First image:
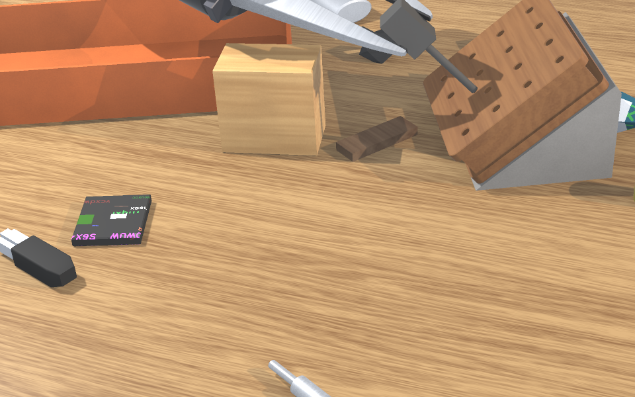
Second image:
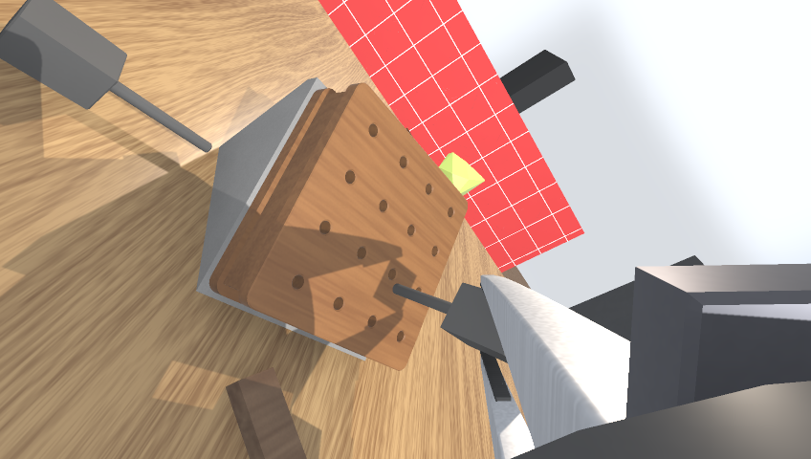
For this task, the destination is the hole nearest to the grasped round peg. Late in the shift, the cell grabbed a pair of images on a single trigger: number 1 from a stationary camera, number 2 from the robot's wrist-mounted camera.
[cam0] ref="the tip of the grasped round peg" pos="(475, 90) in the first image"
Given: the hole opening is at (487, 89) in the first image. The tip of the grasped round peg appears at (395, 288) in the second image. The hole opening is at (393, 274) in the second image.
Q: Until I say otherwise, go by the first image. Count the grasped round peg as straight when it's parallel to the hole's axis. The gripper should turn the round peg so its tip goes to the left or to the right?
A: So the tip goes to the left.
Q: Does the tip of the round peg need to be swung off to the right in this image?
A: No.
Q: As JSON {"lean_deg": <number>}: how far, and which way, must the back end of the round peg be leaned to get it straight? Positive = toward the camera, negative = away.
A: {"lean_deg": 11}
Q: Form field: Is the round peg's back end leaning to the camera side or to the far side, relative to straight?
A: The back end leans 11° to the far side.
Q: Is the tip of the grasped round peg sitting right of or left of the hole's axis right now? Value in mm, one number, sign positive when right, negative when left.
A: -5.0
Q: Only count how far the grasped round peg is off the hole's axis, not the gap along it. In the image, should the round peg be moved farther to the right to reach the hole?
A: Yes
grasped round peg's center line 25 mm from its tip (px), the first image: (441, 59)
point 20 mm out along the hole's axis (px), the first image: (464, 65)
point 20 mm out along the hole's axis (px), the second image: (432, 284)
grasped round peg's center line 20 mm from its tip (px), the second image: (429, 301)
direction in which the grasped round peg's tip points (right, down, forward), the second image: [-0.61, -0.11, 0.79]
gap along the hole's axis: 4.1 mm
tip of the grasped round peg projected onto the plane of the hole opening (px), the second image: (388, 286)
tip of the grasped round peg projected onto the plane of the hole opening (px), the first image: (479, 95)
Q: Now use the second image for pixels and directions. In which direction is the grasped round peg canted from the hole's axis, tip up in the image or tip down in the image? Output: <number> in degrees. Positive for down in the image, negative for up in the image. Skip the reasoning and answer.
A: -3
